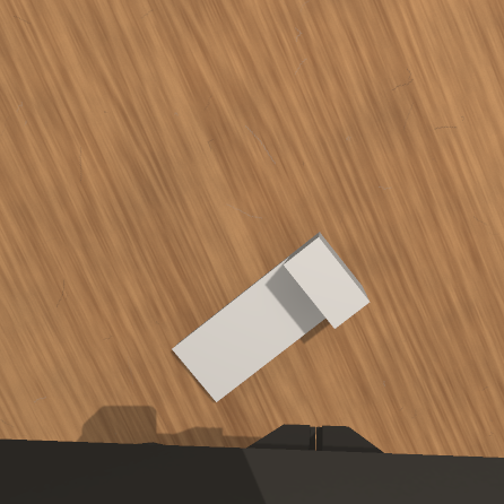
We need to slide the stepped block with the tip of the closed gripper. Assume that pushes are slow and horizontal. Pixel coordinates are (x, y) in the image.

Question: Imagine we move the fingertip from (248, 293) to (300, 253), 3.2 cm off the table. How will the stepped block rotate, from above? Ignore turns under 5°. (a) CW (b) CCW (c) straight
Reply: a
